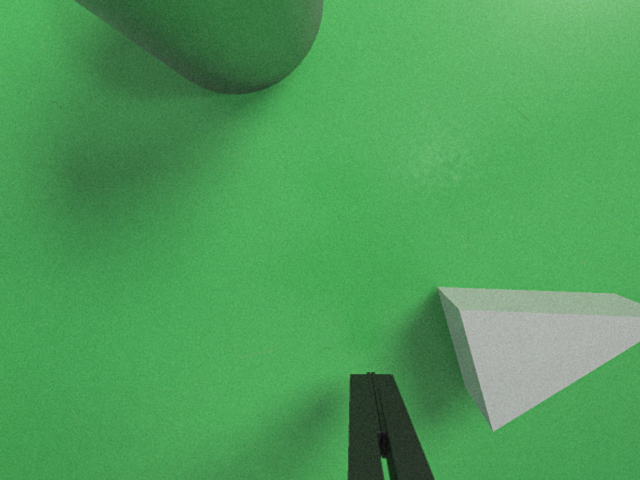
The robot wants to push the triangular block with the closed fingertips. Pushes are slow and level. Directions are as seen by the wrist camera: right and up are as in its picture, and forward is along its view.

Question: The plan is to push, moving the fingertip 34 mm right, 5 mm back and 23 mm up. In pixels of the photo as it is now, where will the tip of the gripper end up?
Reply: (481, 314)

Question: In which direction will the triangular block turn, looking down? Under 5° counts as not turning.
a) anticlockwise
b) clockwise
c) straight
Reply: b
